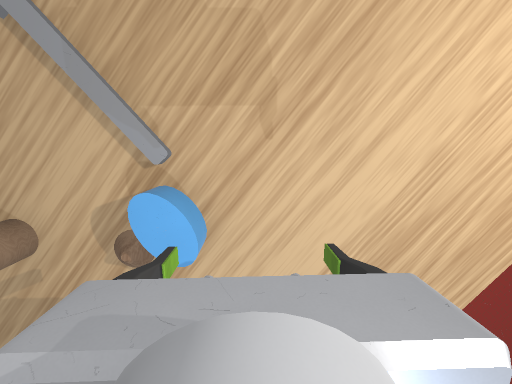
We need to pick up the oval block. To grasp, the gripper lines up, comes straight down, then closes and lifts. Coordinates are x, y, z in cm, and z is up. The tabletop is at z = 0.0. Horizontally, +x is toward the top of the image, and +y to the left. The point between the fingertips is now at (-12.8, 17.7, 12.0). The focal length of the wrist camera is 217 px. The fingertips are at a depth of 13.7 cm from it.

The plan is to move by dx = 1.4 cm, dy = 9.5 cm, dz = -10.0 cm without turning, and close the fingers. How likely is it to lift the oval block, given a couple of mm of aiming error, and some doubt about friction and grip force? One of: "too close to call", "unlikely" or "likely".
too close to call

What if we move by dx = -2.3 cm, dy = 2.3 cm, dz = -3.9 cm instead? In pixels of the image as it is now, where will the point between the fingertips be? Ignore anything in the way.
(223, 257)

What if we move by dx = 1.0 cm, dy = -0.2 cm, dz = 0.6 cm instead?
(254, 241)
